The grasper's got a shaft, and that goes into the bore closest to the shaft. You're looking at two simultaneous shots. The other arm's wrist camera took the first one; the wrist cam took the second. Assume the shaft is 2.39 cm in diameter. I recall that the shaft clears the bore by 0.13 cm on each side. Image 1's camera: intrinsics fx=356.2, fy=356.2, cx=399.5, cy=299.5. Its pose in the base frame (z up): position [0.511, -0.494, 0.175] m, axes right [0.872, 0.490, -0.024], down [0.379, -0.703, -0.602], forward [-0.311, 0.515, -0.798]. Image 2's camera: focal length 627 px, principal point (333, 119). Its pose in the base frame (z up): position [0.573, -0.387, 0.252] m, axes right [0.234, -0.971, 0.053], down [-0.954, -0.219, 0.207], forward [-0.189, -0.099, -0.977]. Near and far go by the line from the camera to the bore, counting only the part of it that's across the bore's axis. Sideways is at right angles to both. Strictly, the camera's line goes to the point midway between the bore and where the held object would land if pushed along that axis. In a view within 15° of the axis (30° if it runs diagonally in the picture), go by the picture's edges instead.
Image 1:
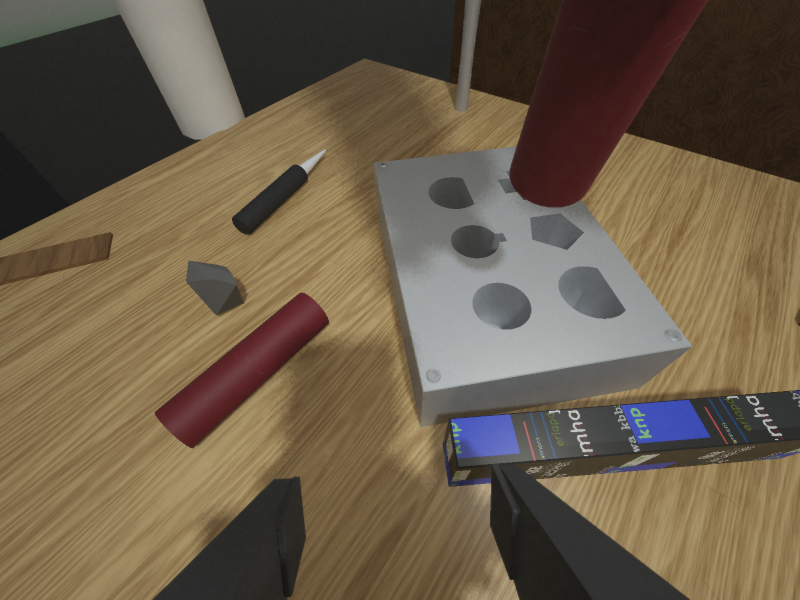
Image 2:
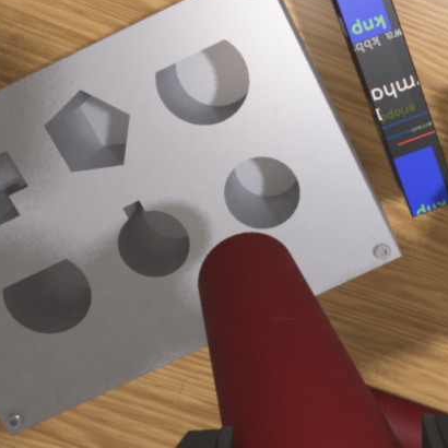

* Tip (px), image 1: (549, 175)
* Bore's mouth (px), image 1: (501, 305)
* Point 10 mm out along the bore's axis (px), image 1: (506, 291)
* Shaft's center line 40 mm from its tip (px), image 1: (615, 31)
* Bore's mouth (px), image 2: (262, 193)
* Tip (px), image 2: (247, 278)
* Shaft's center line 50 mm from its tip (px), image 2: (291, 399)
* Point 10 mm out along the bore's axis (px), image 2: (260, 203)
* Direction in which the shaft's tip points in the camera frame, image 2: [-0.28, -0.17, 0.95]
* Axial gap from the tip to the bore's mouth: 67.1 mm
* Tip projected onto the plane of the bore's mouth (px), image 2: (263, 191)
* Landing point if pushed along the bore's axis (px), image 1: (503, 306)
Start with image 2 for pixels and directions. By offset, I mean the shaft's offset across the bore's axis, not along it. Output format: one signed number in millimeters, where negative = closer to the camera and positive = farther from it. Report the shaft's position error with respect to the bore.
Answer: -0.9
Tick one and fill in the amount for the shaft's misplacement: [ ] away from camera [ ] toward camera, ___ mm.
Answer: Toward camera, 0.9 mm
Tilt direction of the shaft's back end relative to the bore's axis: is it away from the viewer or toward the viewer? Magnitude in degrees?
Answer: Toward, 5°
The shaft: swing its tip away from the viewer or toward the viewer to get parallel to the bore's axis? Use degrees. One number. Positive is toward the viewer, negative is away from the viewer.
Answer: 5
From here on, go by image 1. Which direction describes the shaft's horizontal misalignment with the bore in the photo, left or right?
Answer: Right
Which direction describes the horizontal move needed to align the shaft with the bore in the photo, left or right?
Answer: Left
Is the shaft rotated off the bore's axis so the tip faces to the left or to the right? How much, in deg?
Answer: Left, 4°
